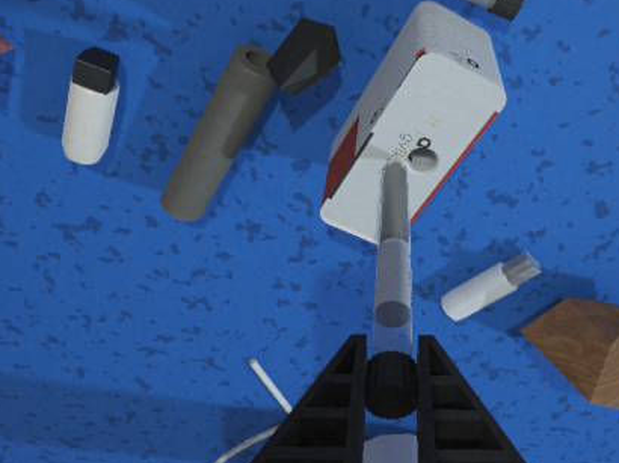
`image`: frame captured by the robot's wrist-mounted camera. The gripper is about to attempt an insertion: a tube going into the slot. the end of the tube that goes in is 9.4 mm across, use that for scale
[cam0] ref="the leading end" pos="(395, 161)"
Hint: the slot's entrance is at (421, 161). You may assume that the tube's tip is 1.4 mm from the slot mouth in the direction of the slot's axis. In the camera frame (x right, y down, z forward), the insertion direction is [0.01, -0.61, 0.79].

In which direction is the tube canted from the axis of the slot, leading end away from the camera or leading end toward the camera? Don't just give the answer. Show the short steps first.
If it were straight, the tube would be seen about 35° from end-on
It's seen about 31° from end-on
Its tail end leans 35 - 31 = 4° toward the camera, so its leading end points away from the camera
So: Away
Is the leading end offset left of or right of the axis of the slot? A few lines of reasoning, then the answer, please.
Leading end at (395, 161), slot at (421, 161)
Gap along the axis ≈ 1.4 mm
Pushed straight in, it lands at (395, 158)
Its miss has a component of 26.2 px left
Scale that way ≈ 2.81 px/mm
Offset = 26.2 / 2.81 = 9.3 mm
So: Left
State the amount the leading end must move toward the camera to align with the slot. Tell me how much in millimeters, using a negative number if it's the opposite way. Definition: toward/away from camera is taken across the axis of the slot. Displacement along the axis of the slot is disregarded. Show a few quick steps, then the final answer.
Leading end at (395, 161), slot at (421, 161)
Gap along the axis ≈ 1.4 mm
Pushed straight in, it lands at (395, 158)
Its miss has a component of 2.8 px toward the camera
Scale that way ≈ 2.3 px/mm
Offset = 2.8 / 2.3 = 1.2 mm
So: -1.2
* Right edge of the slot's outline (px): (436, 161)
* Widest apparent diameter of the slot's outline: 30 px
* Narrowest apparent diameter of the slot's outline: 24 px
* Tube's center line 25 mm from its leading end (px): (394, 202)
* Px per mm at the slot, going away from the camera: 2.3
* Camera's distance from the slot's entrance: 21.0 cm
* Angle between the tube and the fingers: 0 deg
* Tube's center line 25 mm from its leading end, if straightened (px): (394, 206)
